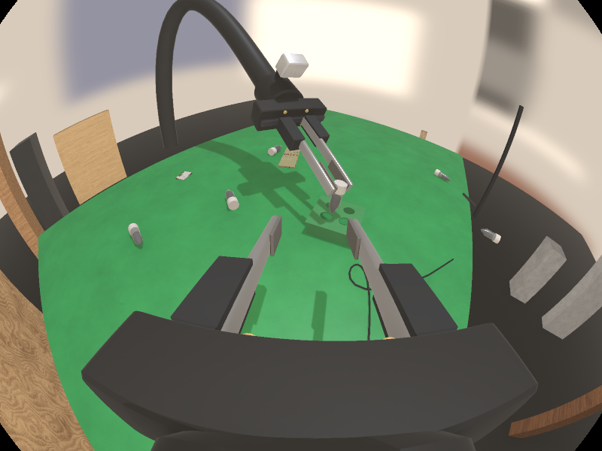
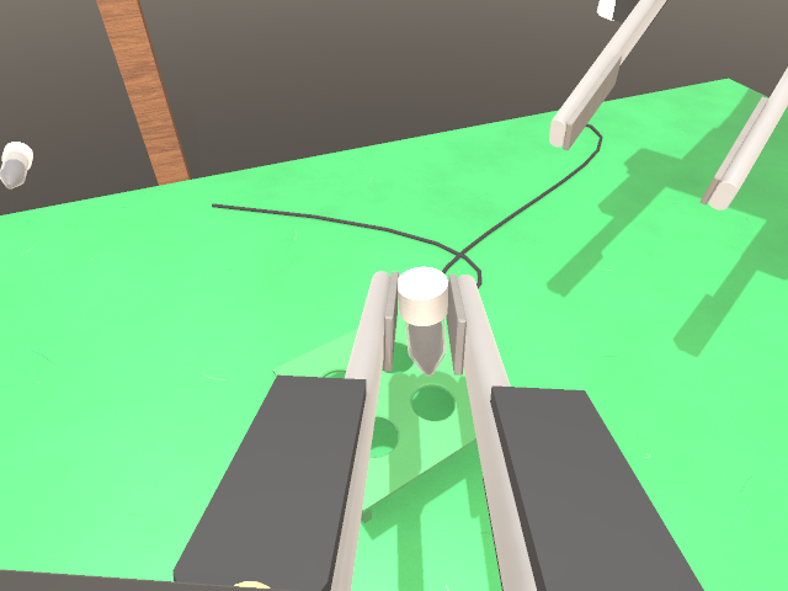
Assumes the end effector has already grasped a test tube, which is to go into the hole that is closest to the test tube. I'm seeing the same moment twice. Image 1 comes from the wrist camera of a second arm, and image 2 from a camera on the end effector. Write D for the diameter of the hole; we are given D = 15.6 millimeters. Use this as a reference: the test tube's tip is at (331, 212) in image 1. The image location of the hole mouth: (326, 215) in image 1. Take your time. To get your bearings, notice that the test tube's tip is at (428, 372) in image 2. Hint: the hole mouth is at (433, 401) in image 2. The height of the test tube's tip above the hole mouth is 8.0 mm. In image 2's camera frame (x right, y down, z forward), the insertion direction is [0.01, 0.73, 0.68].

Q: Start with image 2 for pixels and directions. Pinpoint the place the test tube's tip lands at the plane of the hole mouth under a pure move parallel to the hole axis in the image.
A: (427, 386)

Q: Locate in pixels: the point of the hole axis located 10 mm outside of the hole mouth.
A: (435, 384)

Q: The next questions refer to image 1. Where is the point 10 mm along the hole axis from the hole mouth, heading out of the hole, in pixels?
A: (327, 209)

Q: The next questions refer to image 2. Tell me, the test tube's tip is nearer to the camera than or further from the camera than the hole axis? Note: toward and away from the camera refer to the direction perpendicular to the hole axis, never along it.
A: Further

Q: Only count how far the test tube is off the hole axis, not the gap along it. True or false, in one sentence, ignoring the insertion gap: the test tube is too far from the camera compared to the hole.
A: True, it is too far from the camera.

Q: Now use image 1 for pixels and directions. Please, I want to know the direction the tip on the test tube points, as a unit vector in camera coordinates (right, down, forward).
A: [-0.17, 0.76, 0.63]

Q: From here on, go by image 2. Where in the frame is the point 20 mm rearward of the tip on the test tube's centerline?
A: (425, 334)

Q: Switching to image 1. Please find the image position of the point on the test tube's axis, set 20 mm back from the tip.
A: (335, 199)

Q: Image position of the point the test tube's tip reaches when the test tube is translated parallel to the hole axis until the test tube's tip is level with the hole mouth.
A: (330, 217)

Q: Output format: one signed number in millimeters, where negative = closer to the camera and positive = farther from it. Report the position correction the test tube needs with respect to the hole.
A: 3.3
